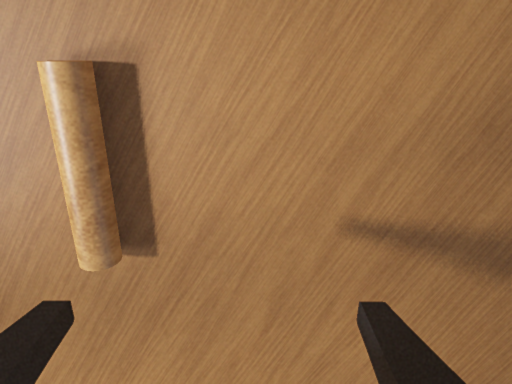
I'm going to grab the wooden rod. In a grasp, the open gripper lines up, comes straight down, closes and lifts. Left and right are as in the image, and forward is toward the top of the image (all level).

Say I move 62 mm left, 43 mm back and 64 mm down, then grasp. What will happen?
The fingers miss it, and close on air.

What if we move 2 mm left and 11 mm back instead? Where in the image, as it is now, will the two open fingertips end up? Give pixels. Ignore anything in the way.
[73, 341] and [346, 342]

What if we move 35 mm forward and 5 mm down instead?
[56, 180] and [366, 181]
